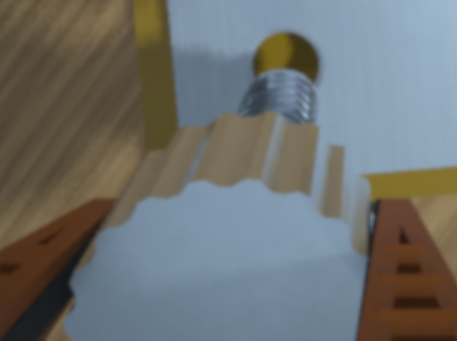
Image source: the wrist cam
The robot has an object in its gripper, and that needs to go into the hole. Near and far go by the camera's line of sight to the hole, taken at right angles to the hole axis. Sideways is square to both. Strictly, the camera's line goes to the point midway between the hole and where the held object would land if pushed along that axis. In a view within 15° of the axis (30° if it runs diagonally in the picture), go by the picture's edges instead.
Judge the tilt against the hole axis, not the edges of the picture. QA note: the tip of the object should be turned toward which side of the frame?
Right
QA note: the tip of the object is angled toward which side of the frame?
Left
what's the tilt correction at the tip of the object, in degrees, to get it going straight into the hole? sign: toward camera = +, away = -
-3°
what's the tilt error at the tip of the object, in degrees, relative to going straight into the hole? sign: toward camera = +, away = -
+3°
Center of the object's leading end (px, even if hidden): [281, 102]
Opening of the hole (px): [284, 67]
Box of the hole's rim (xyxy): [250, 33, 318, 100]
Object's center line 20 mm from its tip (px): [263, 170]
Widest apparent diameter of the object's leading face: 70 px
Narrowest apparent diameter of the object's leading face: 63 px
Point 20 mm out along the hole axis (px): [259, 105]
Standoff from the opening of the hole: 1.8 cm
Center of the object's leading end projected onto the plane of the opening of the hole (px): [301, 67]
